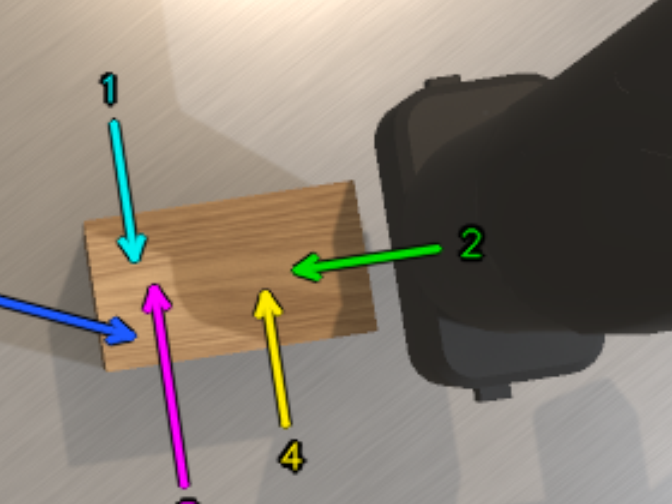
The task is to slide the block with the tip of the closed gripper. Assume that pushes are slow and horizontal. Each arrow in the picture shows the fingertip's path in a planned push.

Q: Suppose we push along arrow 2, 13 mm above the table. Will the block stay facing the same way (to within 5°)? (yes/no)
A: yes
